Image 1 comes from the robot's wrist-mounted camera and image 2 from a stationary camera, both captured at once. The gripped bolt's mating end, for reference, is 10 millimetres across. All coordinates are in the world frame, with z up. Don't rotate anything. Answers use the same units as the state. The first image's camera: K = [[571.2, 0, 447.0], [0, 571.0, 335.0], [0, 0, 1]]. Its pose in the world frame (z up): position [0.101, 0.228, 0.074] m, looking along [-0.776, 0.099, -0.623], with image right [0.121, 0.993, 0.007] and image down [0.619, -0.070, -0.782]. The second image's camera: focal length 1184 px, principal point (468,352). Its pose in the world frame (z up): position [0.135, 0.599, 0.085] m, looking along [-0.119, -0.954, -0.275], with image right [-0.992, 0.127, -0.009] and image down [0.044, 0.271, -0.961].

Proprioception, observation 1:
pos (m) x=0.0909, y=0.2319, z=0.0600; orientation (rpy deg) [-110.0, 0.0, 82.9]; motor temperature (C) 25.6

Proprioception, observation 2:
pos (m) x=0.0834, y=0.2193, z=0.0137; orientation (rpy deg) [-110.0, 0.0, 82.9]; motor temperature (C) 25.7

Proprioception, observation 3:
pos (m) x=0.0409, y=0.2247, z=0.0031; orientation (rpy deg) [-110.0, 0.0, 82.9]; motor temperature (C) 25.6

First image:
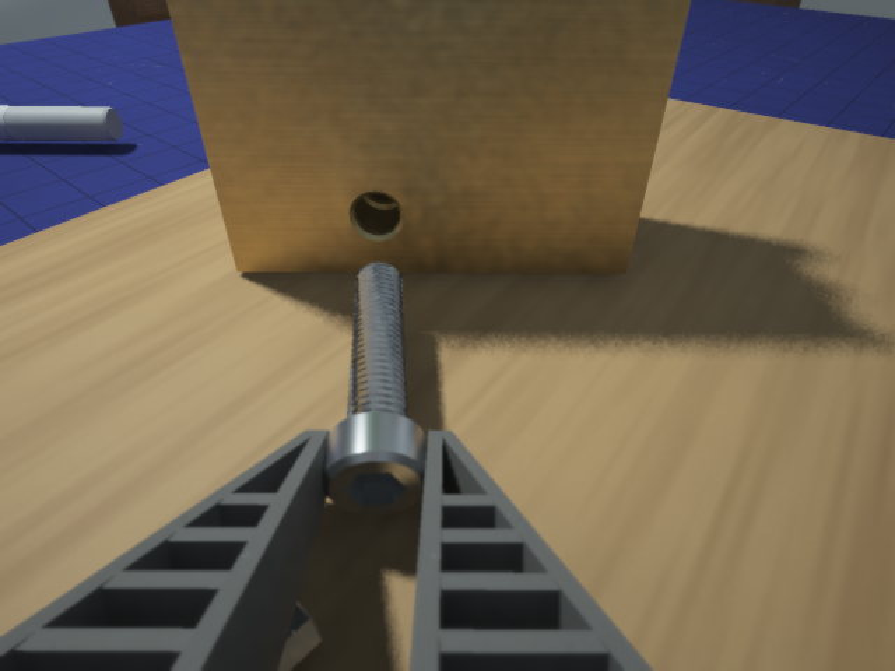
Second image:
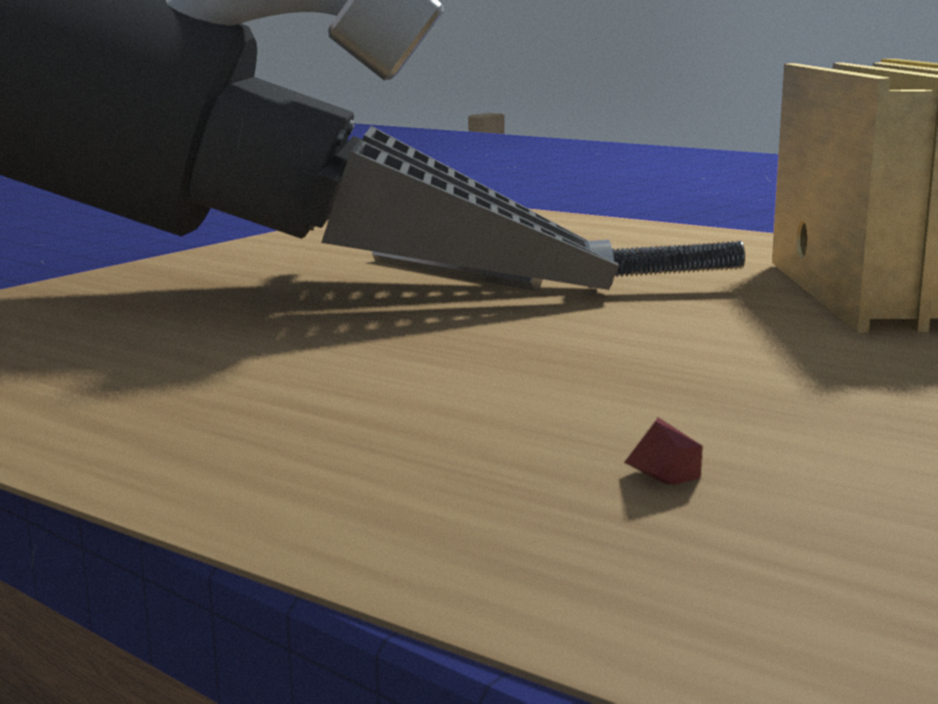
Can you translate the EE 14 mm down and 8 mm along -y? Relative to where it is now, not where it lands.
x=0.0000, y=-0.0080, z=-0.0140

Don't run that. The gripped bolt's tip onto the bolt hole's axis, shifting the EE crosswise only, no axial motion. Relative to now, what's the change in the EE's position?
x=-0.0003, y=-0.0022, z=0.0047

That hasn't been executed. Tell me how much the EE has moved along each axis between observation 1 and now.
x=-0.0500, y=-0.0072, z=-0.0569

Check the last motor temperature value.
25.6 C
